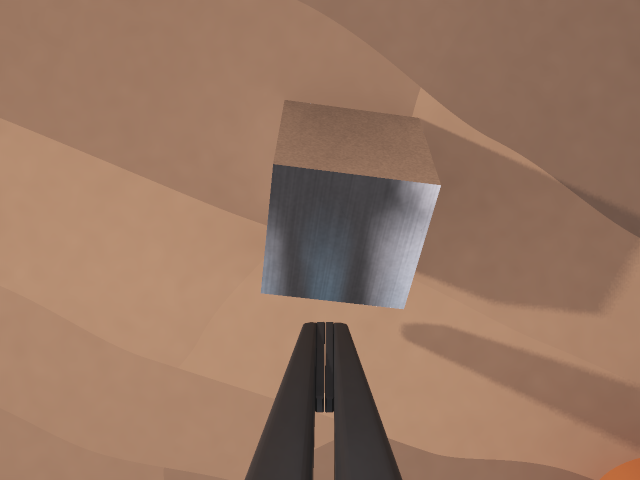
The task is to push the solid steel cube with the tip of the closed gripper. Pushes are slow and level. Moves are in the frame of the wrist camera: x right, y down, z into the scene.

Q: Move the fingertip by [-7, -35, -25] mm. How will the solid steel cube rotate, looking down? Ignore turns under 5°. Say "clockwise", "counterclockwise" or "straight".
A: clockwise

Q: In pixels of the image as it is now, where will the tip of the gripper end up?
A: [298, 201]

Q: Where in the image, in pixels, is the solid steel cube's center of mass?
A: [342, 202]

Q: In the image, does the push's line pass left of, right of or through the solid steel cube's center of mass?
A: Left of it
